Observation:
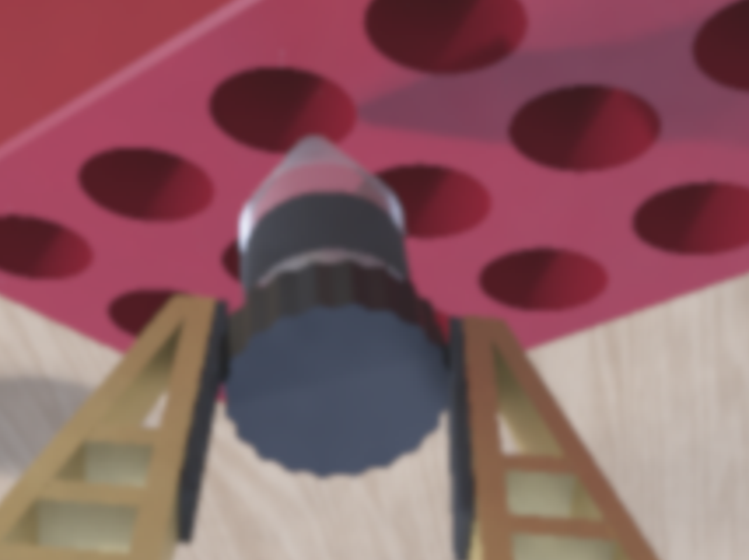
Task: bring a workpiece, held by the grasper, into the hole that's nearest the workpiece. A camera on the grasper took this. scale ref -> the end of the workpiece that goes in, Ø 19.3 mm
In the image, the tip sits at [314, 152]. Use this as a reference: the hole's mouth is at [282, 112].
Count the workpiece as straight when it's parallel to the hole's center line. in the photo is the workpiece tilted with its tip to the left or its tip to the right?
left
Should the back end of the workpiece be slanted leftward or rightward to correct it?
It should be slanted leftward.
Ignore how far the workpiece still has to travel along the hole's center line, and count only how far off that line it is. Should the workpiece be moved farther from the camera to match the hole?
Yes
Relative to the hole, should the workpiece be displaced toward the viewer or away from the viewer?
Away from the viewer
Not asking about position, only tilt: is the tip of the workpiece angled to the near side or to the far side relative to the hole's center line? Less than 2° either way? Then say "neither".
Far side
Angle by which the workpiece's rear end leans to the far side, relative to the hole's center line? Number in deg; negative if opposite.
-23
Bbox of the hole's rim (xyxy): [208, 65, 357, 155]
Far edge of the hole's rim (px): [279, 154]
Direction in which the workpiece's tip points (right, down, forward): [-0.04, -0.59, 0.81]
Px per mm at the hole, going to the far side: 4.4
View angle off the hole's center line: 54°
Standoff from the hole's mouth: 7.2 mm
